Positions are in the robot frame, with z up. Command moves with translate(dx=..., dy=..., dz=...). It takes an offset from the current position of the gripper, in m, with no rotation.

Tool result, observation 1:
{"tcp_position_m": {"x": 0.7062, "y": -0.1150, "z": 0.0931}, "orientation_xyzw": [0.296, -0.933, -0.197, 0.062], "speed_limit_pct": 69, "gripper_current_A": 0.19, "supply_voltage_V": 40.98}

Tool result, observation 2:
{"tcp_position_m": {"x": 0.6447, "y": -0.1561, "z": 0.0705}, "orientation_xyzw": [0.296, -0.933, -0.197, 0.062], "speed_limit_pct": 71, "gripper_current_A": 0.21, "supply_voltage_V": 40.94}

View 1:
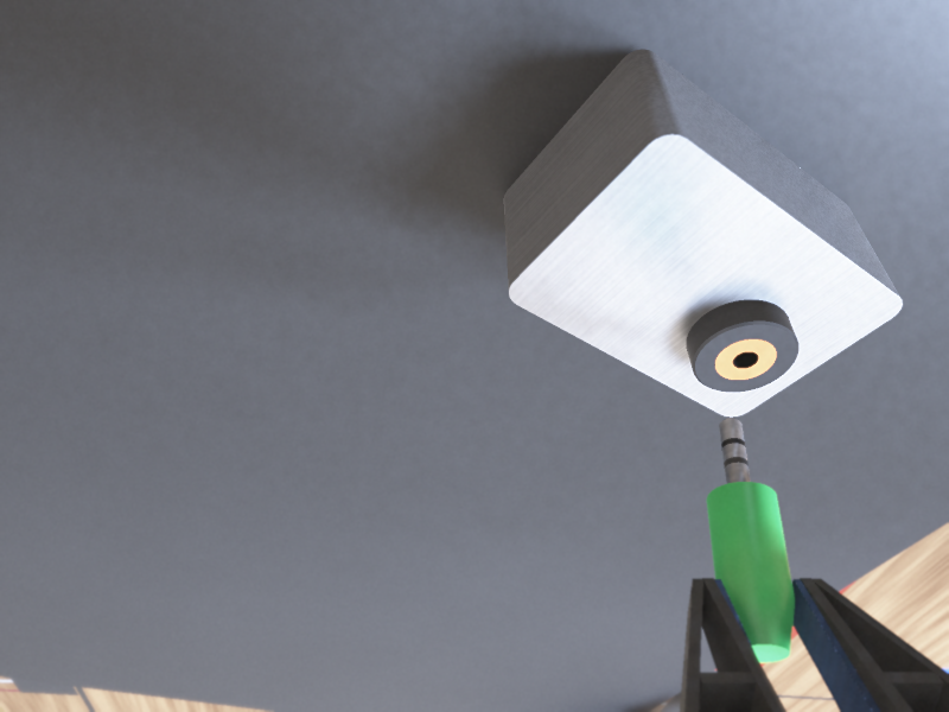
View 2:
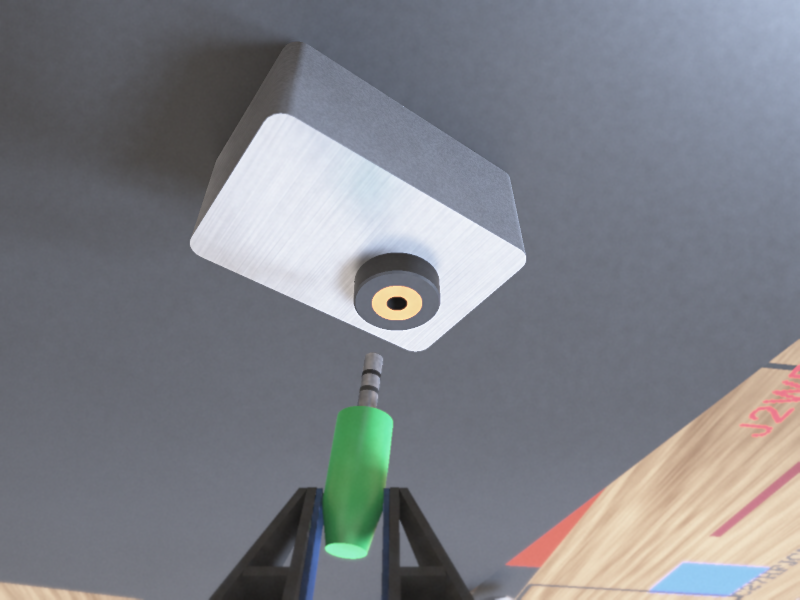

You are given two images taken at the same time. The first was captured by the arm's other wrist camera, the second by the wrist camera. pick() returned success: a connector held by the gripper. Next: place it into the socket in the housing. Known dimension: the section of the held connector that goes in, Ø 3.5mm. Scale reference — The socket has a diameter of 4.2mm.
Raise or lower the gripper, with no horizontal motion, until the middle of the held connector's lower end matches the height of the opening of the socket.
translate(dx=0.0000, dy=0.0000, dz=-0.0109)
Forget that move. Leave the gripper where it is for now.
translate(dx=0.0000, dy=0.0000, dz=0.0000)
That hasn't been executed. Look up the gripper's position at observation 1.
{"x": 0.7062, "y": -0.1150, "z": 0.0931}
